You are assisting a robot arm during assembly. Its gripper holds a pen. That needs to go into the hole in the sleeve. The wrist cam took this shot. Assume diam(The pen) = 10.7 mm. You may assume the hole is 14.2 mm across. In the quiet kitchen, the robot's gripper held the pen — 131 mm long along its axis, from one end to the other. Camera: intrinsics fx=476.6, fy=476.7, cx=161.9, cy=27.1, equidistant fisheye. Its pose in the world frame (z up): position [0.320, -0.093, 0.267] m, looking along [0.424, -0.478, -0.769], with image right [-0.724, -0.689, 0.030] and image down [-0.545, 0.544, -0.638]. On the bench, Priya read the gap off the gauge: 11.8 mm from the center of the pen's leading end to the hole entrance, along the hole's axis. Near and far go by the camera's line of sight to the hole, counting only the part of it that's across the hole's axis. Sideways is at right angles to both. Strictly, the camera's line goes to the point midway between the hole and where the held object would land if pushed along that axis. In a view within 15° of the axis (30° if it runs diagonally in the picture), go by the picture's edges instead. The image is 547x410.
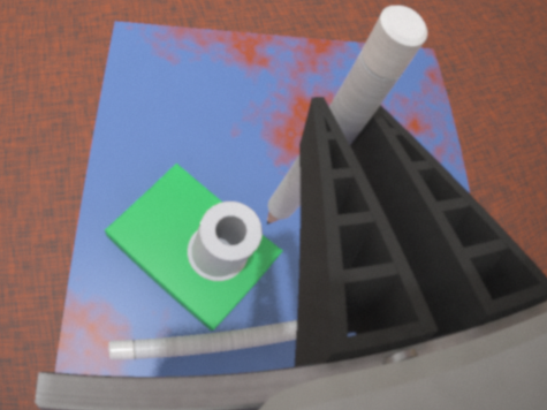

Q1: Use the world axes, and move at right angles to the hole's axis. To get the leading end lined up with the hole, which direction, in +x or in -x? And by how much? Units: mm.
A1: 10.6 mm +x
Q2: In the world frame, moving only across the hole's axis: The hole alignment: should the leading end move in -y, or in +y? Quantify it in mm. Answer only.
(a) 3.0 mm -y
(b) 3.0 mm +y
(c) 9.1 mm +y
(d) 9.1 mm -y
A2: c
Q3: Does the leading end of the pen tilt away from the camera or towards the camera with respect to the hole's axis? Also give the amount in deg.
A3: 0 degrees
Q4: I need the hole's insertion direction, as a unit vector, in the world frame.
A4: [0.00, 0.00, -1.00]
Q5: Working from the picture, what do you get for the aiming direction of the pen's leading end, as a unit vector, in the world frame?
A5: [0.00, 0.00, -1.00]
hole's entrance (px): (231, 230)
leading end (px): (267, 223)
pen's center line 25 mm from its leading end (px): (282, 204)
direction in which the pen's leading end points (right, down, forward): [-0.03, 0.64, 0.77]
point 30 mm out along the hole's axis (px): (243, 210)
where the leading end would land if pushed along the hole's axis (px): (262, 230)
